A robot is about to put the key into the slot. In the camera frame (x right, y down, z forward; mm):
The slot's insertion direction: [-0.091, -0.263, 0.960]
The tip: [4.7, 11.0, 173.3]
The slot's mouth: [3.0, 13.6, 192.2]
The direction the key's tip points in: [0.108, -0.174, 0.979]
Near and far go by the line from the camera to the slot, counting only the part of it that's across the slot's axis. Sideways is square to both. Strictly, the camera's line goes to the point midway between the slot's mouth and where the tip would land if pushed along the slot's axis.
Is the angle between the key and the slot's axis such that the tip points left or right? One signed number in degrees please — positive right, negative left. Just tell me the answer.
9

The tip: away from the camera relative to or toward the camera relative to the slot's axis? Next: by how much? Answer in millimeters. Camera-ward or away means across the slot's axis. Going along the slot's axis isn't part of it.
Toward, 7 mm

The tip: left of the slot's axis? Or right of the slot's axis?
Right

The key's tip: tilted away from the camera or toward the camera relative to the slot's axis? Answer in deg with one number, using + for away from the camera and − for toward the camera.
9
